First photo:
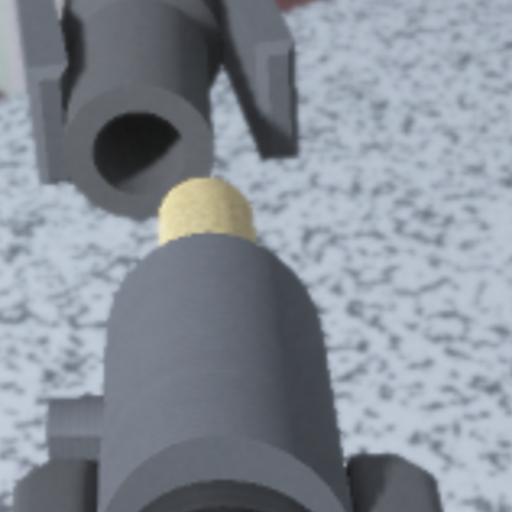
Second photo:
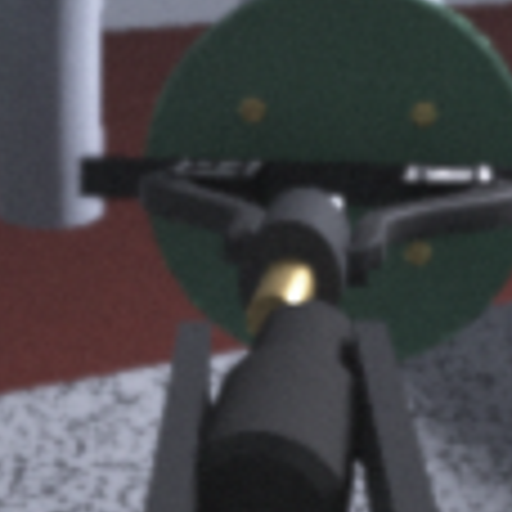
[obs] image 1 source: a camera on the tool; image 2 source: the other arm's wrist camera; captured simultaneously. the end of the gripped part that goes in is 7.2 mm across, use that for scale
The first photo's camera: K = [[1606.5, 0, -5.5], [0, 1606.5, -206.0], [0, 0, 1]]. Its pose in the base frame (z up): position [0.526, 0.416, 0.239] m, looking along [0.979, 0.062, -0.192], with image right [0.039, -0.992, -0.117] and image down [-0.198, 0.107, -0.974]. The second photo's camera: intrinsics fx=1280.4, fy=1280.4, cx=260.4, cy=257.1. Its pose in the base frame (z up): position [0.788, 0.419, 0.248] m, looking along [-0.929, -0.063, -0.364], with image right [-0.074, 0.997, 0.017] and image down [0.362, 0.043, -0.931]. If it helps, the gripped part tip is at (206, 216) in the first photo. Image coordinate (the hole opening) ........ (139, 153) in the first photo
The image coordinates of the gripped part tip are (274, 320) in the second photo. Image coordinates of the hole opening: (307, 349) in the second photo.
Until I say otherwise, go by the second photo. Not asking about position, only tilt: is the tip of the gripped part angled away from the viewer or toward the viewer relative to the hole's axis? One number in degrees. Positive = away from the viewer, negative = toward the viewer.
0

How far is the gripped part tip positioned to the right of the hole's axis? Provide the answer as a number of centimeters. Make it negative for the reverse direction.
-0.50

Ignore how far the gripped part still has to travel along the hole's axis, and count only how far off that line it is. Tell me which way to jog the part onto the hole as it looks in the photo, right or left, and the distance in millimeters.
Right, 5.0 millimeters

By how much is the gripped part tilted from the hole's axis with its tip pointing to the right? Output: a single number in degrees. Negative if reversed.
0

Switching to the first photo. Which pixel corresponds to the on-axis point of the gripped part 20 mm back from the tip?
(216, 385)

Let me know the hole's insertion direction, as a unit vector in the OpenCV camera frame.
[0.09, -0.29, 0.95]

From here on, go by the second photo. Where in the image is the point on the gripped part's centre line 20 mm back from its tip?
(292, 275)

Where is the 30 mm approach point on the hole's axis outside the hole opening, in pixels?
(328, 276)

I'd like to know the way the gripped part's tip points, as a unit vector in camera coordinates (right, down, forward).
[-0.14, 0.27, -0.95]

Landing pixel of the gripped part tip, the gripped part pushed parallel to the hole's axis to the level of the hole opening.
(263, 347)

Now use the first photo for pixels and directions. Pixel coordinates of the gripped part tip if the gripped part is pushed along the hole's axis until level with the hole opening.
(202, 150)
